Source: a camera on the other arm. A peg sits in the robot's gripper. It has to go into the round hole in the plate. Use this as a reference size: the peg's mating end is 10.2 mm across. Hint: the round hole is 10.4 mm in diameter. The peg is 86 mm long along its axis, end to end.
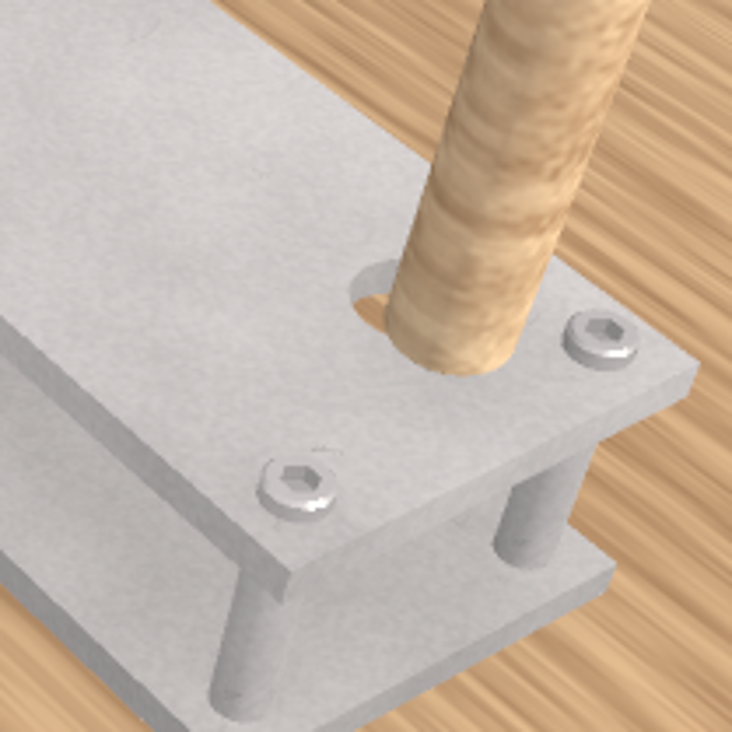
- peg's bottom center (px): [447, 333]
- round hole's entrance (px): [416, 301]
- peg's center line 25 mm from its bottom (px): [544, 63]
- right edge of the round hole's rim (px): [482, 318]
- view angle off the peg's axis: 48 deg
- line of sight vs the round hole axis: 54 deg

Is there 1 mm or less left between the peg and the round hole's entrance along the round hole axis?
yes
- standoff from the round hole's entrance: 0.6 mm
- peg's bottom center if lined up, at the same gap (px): [417, 295]
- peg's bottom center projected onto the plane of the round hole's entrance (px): [446, 339]

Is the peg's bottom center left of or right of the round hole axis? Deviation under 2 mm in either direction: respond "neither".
right

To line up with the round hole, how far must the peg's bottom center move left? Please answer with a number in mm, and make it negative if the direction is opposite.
3.0

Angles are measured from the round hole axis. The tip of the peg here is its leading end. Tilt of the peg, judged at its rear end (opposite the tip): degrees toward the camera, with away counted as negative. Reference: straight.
5°

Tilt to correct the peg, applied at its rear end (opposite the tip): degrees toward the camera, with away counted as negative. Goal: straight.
-5°

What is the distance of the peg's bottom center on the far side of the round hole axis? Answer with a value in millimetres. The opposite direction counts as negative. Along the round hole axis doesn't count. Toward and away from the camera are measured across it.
-3.6

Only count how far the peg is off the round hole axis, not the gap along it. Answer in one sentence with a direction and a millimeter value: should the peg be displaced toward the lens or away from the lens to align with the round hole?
It should be displaced 3.6 mm away from the lens.

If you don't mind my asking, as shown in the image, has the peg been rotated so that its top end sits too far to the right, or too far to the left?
Its top end sits 2° too far to the right.

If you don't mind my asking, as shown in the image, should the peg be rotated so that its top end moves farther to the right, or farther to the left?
Its top end should move 2° farther to the left.
